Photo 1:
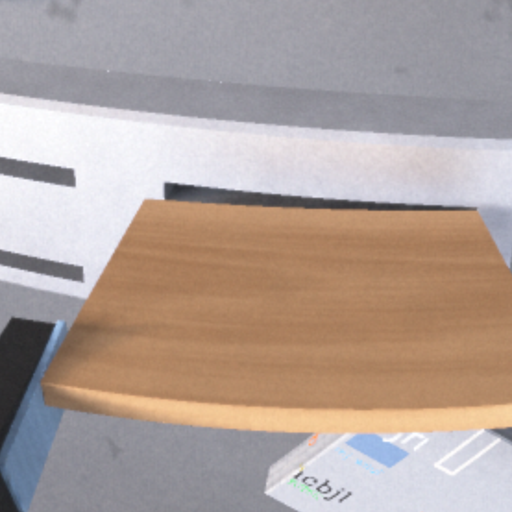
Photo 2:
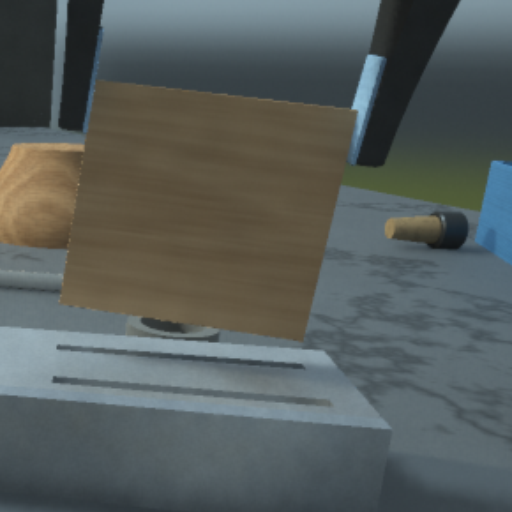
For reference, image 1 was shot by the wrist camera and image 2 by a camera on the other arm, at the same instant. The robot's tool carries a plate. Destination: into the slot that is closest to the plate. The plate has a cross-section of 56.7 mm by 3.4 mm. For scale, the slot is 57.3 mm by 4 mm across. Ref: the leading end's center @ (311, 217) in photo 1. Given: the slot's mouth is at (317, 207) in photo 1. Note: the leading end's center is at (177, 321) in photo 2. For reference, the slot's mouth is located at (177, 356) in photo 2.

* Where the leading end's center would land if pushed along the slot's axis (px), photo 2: (174, 353)
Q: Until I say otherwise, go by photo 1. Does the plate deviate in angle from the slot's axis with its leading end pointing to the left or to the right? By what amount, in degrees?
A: Left, 5 degrees
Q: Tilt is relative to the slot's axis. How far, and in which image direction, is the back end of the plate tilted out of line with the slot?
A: 5° to the right
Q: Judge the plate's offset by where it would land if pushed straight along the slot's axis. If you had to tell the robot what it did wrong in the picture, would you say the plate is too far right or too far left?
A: I'd say it's too far left.
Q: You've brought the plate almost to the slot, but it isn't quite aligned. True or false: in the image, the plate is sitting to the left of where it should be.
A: True
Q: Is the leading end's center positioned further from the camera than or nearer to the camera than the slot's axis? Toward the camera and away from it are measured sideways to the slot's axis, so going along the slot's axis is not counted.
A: Nearer
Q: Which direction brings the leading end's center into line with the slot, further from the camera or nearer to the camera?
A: Further
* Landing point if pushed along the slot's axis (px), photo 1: (315, 196)
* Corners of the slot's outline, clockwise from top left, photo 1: (163, 181), (477, 207), (474, 226), (164, 200)
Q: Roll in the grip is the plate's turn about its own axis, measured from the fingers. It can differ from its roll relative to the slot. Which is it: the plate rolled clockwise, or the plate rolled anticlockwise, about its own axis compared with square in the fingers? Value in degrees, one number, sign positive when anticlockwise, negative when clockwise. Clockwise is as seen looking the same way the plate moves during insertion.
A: -1
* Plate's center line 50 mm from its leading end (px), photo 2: (220, 106)
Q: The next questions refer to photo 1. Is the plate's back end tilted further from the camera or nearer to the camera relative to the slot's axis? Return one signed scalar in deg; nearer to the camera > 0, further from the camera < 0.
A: 4
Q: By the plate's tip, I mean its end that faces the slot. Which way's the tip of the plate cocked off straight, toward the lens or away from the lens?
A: Away
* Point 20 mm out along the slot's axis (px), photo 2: (186, 275)
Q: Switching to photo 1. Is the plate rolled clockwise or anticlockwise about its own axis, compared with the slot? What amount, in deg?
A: Anticlockwise, 1 degree
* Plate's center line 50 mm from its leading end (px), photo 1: (309, 406)
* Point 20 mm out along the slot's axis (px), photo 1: (306, 263)
